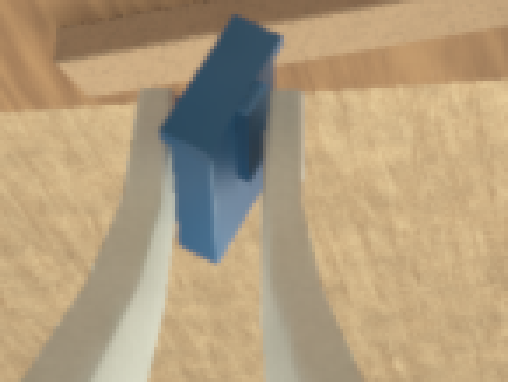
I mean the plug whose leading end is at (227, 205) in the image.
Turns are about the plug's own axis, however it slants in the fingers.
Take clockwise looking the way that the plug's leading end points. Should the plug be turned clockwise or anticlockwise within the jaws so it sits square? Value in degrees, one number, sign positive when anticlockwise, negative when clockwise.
27
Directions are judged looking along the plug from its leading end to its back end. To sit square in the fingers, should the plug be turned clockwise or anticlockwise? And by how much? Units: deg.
Clockwise, 27°
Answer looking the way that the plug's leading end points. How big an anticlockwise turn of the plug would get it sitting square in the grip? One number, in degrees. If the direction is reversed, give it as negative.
27
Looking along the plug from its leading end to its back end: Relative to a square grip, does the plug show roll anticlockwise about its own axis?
Yes
